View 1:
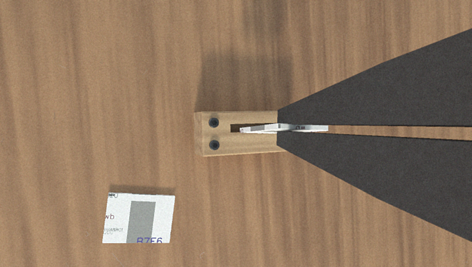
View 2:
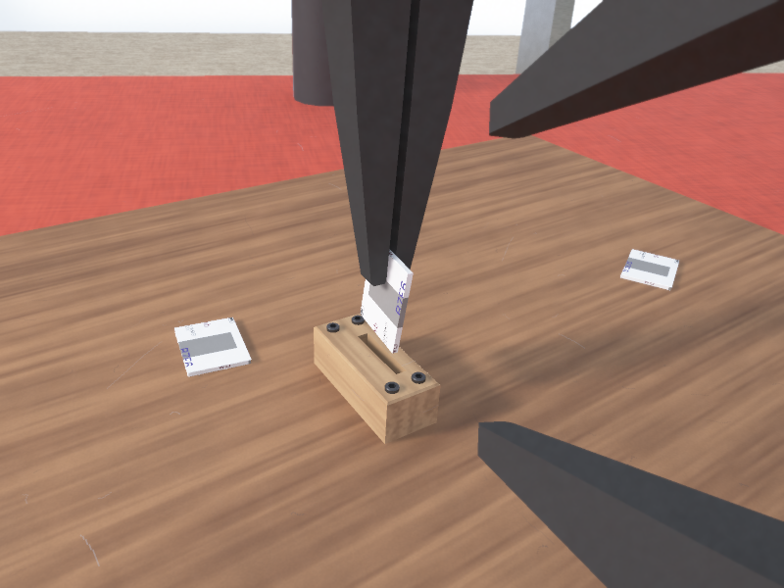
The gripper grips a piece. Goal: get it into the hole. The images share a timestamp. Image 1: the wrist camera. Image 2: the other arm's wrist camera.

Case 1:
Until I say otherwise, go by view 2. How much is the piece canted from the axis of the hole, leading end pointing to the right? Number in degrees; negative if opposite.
-6

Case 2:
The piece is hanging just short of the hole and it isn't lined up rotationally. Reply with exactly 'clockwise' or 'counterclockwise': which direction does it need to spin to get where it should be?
counterclockwise

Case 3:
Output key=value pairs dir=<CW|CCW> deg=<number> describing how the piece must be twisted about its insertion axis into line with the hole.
dir=CCW deg=3

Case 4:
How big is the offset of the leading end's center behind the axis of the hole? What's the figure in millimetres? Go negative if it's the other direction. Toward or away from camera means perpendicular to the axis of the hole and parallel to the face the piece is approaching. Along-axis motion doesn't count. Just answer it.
-0.6

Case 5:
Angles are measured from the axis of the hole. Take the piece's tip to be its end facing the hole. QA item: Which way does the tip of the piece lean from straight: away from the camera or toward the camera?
The tip leans 2° away from the camera.

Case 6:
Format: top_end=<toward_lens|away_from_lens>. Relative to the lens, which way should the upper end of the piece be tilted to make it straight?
top_end=away_from_lens

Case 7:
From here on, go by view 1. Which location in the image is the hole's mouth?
[254, 127]

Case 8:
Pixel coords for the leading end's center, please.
[262, 131]

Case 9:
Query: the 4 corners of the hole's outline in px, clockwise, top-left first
[230, 124], [277, 122], [277, 130], [230, 132]

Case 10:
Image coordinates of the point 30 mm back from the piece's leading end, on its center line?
[300, 127]

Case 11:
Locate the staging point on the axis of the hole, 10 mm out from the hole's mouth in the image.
[263, 127]

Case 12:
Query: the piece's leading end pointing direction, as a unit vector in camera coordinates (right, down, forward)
[-0.42, 0.04, 0.91]

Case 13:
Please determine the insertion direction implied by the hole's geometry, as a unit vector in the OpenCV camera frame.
[-0.35, -0.03, 0.94]

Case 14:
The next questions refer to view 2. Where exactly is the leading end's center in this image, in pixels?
[378, 332]

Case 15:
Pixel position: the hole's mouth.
[381, 352]

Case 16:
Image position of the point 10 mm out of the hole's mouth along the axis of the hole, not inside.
[382, 329]

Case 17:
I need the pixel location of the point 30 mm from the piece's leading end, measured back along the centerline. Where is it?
[391, 259]

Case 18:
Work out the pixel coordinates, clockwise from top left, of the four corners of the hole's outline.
[357, 336], [367, 333], [406, 370], [396, 374]

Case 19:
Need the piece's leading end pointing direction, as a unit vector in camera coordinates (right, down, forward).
[-0.15, 0.83, 0.54]

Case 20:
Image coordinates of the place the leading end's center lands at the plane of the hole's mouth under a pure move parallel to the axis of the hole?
[377, 353]

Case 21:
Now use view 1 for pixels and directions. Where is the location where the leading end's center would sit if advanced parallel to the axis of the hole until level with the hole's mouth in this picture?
[254, 130]
